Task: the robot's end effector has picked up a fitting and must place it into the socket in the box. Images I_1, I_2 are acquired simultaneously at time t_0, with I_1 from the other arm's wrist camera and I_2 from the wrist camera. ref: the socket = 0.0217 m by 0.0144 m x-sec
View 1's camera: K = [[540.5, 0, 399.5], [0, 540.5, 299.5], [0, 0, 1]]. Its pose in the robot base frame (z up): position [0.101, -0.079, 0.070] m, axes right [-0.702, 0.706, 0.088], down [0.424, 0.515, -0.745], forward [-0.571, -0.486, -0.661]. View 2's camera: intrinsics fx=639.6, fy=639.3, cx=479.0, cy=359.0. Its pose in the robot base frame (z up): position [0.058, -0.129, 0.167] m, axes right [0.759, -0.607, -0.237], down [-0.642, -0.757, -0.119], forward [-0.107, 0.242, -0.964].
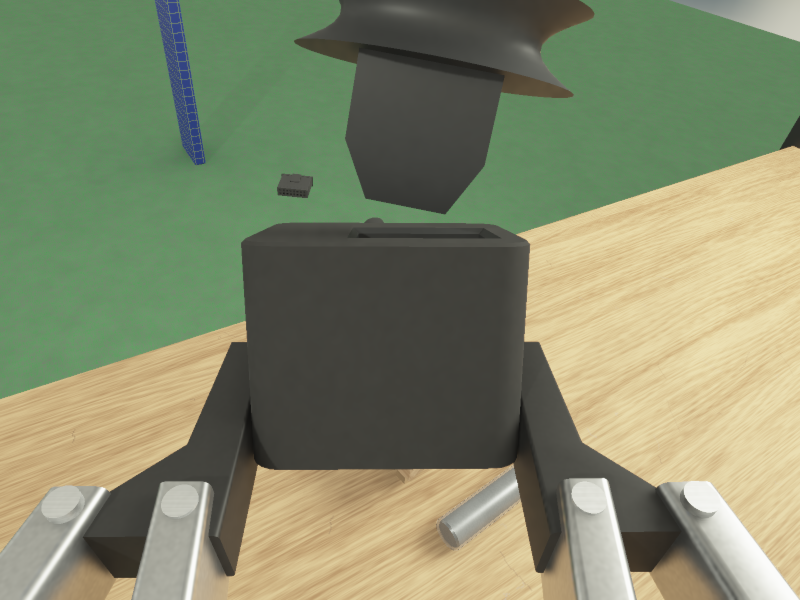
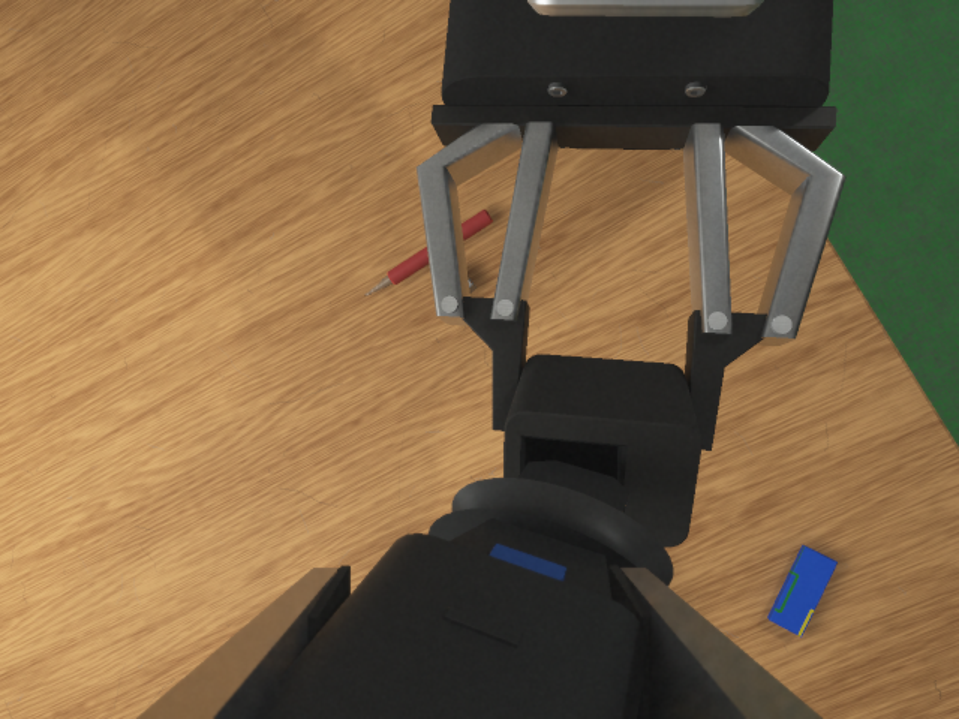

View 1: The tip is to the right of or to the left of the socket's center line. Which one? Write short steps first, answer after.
Tip at (407, 204), socket at (421, 232)
Gap along the axis ≈ 4.5 mm
Pushed straight in, it lands at (406, 232)
Its miss has a component of 14.7 px left
Scale that way ≈ 5.98 px/mm
Offset = 14.7 / 5.98 = 2.5 mm
=> Left
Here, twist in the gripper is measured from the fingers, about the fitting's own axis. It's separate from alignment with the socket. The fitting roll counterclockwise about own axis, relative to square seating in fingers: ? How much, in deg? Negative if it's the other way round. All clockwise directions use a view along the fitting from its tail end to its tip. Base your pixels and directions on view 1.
-7
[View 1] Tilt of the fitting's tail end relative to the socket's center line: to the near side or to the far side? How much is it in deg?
Near side, 1 degree
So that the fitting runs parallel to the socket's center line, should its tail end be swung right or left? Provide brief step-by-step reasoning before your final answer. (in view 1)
Tip at (407, 204)
20 mm back along its center line: (431, 77)
If it were straight, that would be at (408, 75)
The difference has a component of 23.1 px right
At about 6.39 px/mm, that's 23.1 / 6.39 = 3.6 mm
Its tail end leans asin(3.6 / 20) = 10° that way, so its tip points left
=> Left
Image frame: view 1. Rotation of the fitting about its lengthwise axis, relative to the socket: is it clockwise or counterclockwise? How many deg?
Clockwise, 6 degrees
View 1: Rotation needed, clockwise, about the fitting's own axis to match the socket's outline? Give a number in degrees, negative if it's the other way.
-6
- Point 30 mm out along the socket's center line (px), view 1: (424, 37)
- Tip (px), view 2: (581, 484)
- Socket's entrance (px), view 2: (571, 471)
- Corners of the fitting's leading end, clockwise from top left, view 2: (556, 460), (613, 477), (606, 509), (550, 492)
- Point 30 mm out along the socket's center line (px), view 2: (561, 557)
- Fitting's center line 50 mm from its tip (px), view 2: (507, 646)
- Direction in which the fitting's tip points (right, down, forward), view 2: [0.37, -0.32, 0.87]
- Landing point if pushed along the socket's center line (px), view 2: (582, 473)
